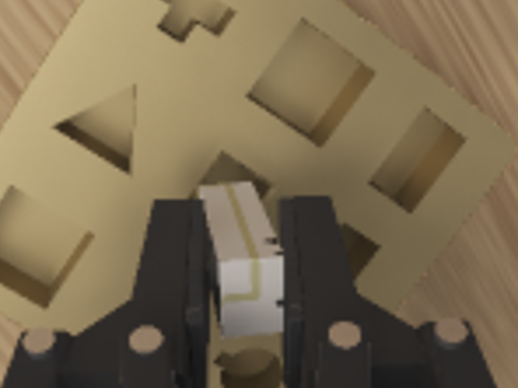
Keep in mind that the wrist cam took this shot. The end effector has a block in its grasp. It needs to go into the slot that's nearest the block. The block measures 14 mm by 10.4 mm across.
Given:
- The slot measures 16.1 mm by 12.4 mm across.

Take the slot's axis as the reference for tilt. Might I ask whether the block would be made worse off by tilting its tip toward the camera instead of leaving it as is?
Yes

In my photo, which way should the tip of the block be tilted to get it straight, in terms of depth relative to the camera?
Away from the camera

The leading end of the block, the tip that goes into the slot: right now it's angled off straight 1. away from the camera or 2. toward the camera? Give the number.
2

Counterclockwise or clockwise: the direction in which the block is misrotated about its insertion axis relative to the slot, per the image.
counterclockwise

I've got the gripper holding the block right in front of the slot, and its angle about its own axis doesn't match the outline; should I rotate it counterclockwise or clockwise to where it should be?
Rotate it 38° clockwise.

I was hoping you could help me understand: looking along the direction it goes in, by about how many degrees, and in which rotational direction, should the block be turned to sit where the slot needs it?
38° clockwise
